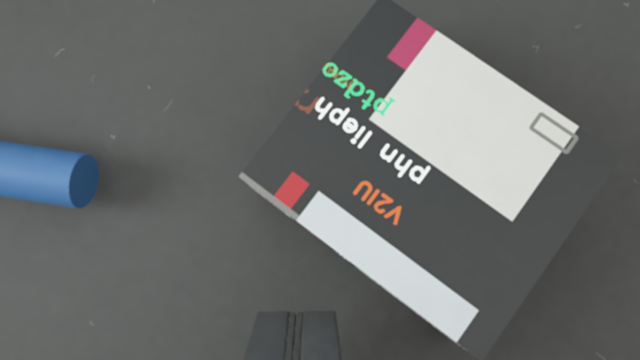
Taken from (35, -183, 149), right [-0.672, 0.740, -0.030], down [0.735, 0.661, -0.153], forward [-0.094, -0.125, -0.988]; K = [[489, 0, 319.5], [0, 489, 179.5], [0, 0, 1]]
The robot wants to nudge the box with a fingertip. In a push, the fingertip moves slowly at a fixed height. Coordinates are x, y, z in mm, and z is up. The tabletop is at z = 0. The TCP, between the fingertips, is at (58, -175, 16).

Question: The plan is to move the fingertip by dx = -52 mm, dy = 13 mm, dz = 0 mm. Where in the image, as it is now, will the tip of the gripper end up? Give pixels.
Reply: (464, 225)

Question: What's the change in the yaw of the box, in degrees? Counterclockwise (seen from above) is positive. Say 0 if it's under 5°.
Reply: 35

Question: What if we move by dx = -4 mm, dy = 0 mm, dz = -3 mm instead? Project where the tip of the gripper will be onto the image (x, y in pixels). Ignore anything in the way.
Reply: (308, 329)
